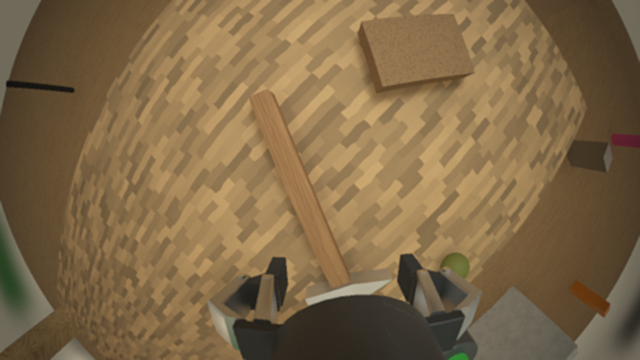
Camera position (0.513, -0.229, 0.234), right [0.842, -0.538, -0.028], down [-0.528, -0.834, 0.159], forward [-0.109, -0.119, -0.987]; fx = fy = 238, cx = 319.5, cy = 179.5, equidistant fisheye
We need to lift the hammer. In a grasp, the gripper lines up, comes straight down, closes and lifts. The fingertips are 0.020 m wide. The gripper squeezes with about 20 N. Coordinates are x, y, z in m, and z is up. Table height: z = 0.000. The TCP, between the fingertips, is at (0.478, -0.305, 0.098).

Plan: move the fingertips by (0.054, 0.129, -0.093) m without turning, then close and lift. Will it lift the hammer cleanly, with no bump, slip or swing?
No

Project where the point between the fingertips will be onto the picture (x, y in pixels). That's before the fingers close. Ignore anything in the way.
(313, 85)

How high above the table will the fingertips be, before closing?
0.005 m
